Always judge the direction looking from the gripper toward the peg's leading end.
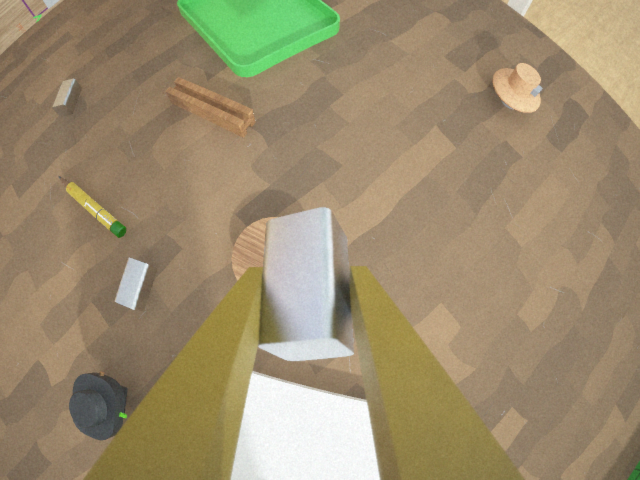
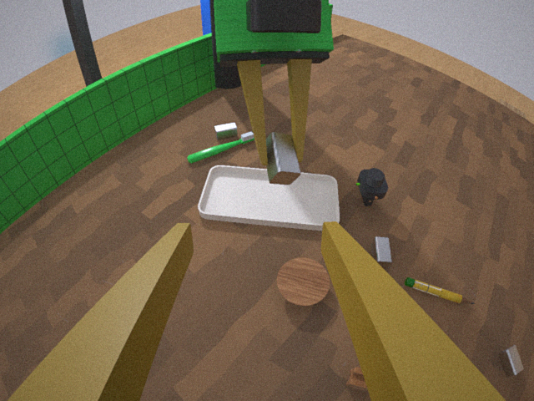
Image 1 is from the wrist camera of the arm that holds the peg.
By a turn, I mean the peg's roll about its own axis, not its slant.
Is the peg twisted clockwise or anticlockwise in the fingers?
anticlockwise
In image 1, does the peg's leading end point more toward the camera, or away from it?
away
